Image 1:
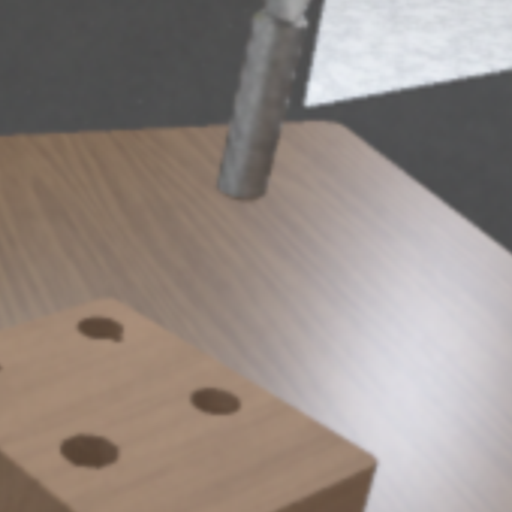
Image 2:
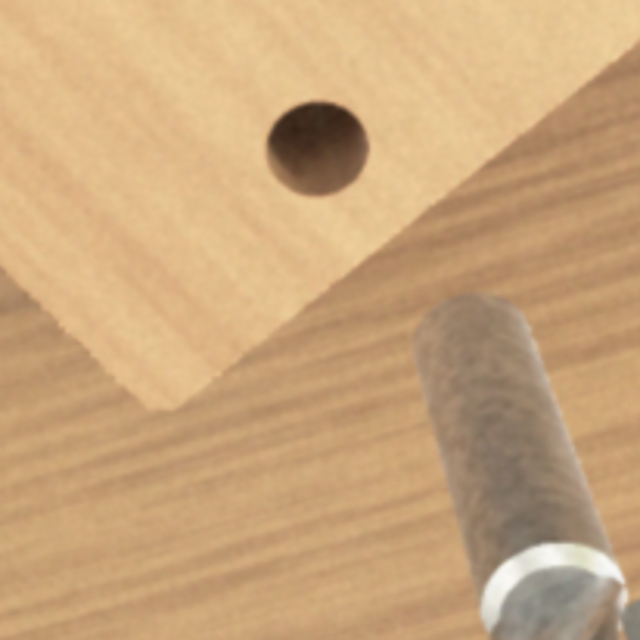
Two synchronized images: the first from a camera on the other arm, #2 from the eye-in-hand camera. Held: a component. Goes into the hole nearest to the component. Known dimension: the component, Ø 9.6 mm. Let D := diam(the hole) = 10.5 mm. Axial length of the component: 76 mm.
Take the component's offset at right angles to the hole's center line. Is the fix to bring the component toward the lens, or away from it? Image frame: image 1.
Toward the lens, 9 mm.
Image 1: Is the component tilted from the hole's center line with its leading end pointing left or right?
left
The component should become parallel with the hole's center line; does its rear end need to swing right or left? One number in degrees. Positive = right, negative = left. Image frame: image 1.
-3
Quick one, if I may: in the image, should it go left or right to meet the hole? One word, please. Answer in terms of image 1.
right
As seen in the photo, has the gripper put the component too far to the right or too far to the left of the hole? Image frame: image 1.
It has put it too far to the left.
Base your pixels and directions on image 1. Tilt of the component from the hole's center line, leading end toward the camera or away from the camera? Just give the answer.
toward
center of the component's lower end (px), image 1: (239, 193)
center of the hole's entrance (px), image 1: (215, 401)
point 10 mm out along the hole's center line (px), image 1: (222, 359)
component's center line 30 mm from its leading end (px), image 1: (276, 37)
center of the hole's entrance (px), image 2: (317, 149)
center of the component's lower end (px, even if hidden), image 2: (469, 337)
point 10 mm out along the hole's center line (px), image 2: (324, 189)
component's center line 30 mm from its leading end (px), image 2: (543, 572)
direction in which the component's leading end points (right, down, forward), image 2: [-0.07, -0.39, 0.92]
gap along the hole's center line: 42 mm
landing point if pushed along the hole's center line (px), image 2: (409, 141)
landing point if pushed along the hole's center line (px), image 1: (208, 377)
